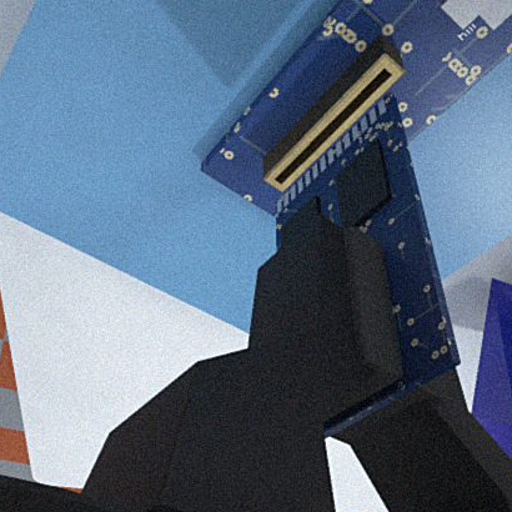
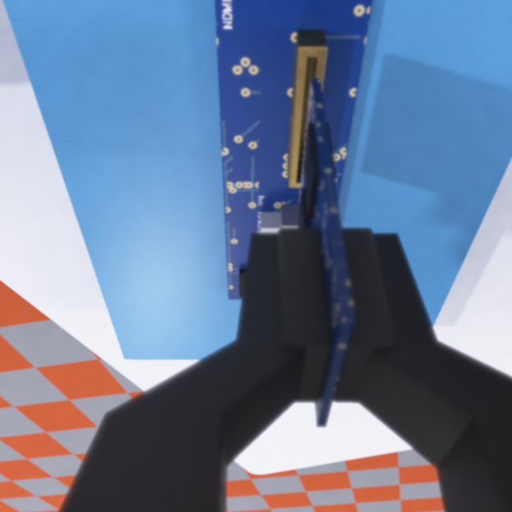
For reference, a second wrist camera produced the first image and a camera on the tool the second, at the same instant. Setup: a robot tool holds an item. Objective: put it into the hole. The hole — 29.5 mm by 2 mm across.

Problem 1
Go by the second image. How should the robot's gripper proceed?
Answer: It's lined up and straight, so push it straight in.
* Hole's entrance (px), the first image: x=328, y=131
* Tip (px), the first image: x=331, y=153
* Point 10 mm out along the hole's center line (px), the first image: x=332, y=164
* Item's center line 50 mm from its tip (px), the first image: x=357, y=388
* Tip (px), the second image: x=308, y=147
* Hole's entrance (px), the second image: x=305, y=126
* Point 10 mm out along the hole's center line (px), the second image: x=308, y=156
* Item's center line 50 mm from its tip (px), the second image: x=330, y=357
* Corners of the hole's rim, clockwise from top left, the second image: x=307, y=56, x=317, y=56, x=304, y=183, x=296, y=183
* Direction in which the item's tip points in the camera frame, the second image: [0.01, -0.80, 0.61]
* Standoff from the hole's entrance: 7 mm
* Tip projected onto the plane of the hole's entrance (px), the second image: x=306, y=126
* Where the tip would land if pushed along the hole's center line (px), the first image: x=328, y=130
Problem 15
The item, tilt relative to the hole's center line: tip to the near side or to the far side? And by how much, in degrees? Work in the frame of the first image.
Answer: 0.0°
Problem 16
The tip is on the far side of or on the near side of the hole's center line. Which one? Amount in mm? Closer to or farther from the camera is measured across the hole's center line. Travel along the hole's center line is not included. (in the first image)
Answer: 0 mm
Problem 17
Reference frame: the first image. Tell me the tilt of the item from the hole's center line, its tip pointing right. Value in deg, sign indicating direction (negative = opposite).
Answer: 0.0
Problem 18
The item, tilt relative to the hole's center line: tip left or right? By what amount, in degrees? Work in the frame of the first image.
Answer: 0.0°
